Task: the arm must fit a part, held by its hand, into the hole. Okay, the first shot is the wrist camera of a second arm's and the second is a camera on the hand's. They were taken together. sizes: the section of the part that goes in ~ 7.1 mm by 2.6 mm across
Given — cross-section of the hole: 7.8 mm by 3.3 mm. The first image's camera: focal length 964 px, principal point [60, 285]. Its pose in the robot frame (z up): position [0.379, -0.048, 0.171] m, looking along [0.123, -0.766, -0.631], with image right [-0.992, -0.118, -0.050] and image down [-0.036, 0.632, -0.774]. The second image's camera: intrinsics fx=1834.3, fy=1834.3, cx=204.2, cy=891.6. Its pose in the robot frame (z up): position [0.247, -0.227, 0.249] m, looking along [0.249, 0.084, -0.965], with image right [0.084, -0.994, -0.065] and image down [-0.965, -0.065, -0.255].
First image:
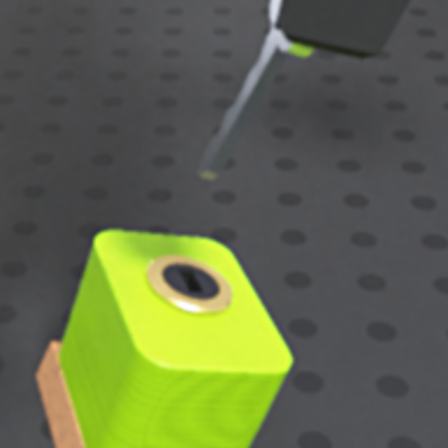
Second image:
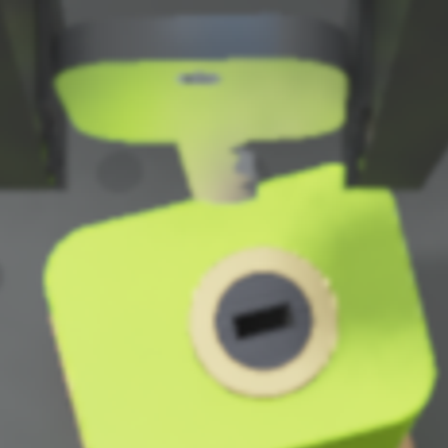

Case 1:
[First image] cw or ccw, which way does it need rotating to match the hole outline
ccw

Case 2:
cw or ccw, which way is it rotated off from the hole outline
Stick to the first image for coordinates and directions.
cw

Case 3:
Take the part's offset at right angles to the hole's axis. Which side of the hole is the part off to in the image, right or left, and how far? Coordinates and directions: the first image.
Left, 5.1 mm

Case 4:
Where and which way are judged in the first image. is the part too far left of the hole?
yes

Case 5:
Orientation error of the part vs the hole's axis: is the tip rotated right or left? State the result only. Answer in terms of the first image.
left

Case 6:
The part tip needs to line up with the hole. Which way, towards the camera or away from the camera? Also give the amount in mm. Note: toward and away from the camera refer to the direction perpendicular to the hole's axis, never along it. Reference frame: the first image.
away, 6.7 mm
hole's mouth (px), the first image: [190, 281]
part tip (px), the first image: [205, 175]
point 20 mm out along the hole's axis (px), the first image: [222, 203]
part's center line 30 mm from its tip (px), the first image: [280, 39]
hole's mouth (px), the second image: [263, 321]
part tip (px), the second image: [228, 193]
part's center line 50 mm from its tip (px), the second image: [199, 61]
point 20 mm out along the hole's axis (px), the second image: [270, 273]
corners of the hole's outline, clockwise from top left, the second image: [230, 316], [289, 301], [296, 326], [237, 341]
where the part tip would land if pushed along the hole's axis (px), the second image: [223, 268]
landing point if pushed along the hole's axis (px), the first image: [162, 288]

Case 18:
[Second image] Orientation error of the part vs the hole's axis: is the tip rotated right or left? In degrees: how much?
right, 3.3°

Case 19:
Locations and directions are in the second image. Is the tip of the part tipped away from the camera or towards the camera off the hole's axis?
away

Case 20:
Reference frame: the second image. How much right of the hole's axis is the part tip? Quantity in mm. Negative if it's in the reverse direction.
-5.7

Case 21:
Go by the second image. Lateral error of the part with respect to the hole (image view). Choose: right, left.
Left
